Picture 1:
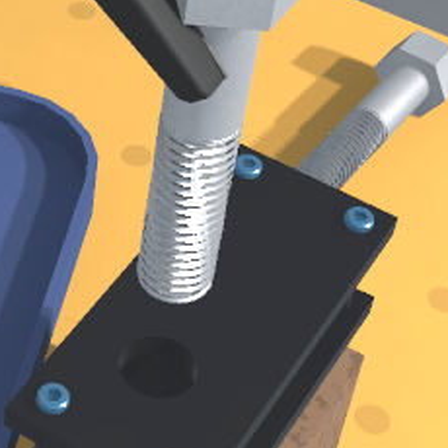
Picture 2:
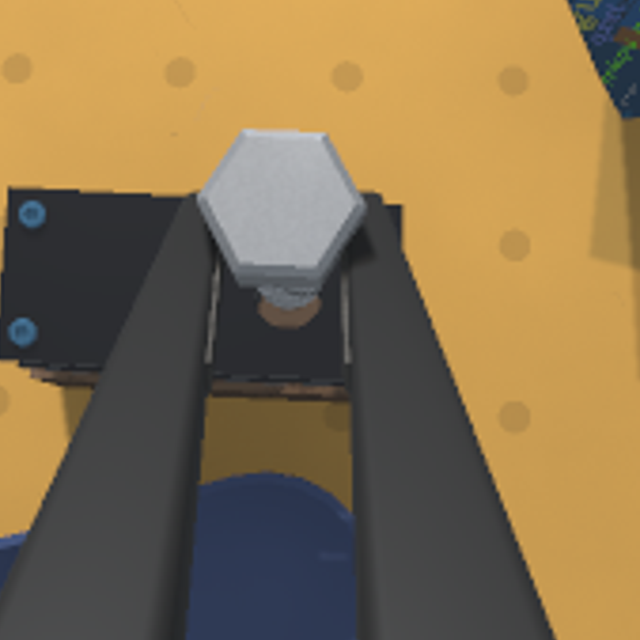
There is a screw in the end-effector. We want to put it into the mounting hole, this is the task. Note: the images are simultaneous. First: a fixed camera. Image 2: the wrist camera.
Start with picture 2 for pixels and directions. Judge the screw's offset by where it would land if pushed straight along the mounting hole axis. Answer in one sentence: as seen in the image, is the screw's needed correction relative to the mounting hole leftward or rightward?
Its needed correction is leftward.

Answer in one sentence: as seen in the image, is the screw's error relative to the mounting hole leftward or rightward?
Its error is rightward.

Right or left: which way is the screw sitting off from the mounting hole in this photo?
right
